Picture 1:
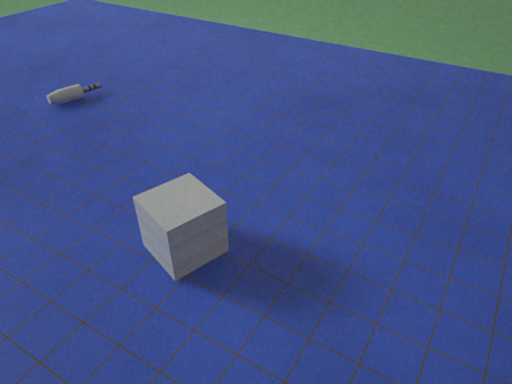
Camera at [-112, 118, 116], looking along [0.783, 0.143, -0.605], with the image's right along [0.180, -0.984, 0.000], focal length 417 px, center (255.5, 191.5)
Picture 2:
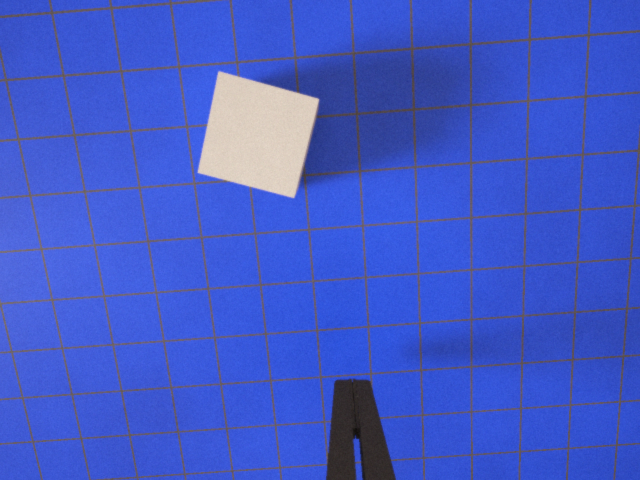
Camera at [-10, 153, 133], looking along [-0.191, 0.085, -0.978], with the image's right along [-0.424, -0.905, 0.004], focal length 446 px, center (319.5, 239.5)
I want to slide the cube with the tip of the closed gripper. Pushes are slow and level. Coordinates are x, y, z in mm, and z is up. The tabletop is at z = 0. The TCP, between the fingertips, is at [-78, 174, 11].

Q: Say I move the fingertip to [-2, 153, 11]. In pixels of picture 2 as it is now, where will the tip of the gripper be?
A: [304, 113]

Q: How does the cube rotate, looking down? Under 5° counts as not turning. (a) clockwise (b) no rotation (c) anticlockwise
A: c
